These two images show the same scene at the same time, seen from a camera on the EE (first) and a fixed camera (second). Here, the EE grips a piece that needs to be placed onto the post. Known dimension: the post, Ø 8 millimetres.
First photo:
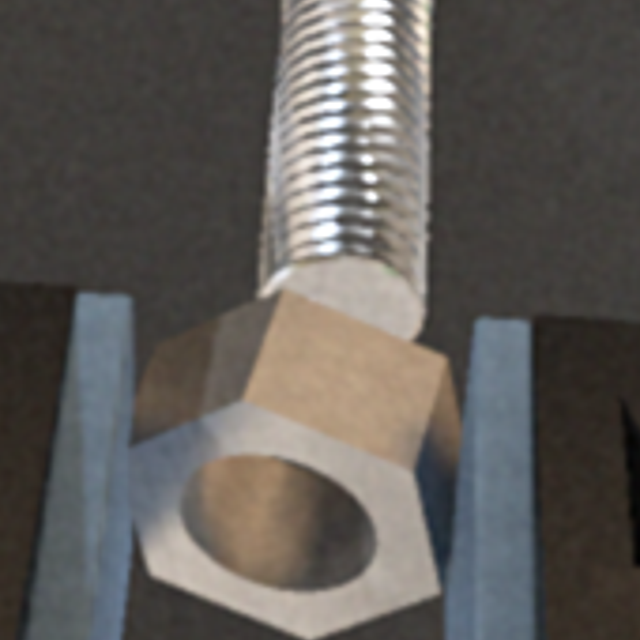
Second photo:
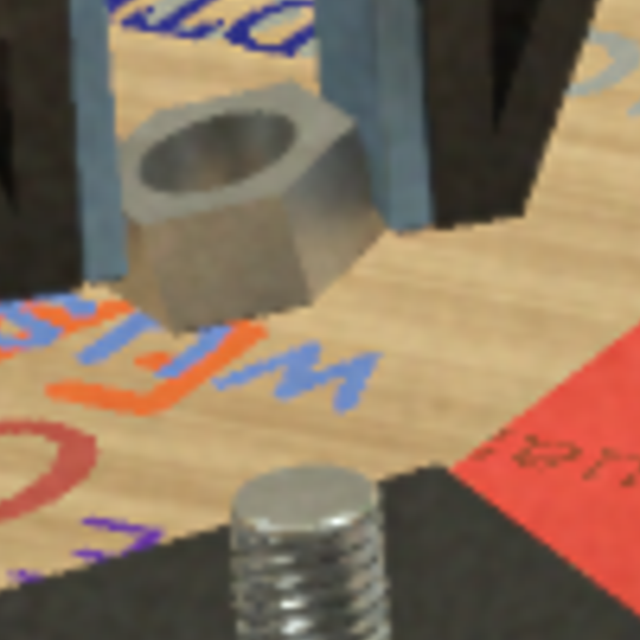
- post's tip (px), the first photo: (340, 315)
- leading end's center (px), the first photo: (317, 407)
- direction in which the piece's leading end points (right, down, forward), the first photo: [0.19, -0.67, 0.72]
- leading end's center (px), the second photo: (250, 265)
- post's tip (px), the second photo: (304, 494)
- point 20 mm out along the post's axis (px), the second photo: (281, 140)
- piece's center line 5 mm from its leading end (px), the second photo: (226, 181)
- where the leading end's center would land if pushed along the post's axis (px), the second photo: (263, 455)
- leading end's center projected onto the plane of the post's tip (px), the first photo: (327, 231)

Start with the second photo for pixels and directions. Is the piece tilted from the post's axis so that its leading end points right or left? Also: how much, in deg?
11° right

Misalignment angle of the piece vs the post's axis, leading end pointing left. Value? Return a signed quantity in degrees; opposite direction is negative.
-11

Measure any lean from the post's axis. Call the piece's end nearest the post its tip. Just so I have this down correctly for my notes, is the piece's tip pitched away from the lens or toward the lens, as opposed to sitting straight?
Away

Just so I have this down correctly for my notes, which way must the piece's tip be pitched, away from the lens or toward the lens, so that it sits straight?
Toward

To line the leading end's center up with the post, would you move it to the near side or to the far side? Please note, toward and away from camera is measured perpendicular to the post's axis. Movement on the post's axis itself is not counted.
near side

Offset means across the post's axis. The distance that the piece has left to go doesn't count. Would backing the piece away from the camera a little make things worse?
Yes
